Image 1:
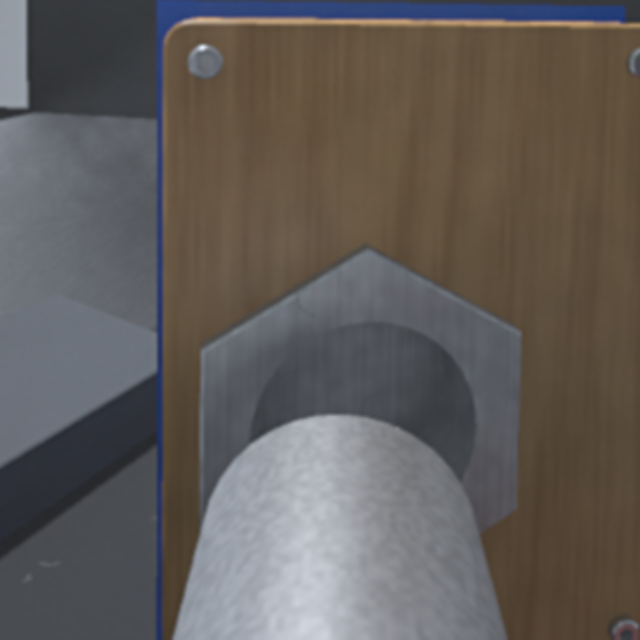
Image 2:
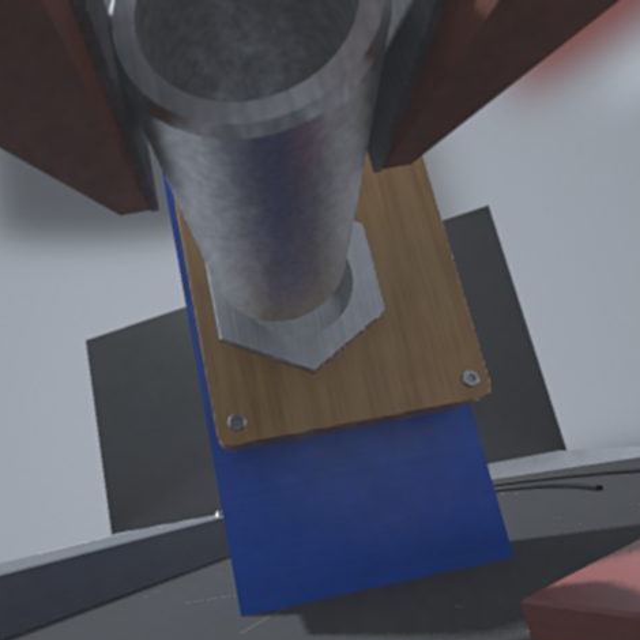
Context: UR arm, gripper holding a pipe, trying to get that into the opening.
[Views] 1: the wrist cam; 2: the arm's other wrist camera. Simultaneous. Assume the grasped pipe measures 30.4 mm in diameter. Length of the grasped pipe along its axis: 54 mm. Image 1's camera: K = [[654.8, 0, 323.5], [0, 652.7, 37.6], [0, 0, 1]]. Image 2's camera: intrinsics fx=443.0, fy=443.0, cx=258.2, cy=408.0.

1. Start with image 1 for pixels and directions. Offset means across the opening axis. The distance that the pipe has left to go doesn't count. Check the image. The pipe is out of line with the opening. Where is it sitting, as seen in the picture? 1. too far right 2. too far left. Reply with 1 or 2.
2
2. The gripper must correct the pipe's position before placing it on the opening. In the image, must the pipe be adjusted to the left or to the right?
To the right
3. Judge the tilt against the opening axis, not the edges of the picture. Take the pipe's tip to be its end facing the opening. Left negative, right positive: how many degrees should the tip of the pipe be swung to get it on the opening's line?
-8°
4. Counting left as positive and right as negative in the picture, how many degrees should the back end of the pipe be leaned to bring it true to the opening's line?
-8°
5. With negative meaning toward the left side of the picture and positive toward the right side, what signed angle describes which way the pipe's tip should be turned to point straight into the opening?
-8°
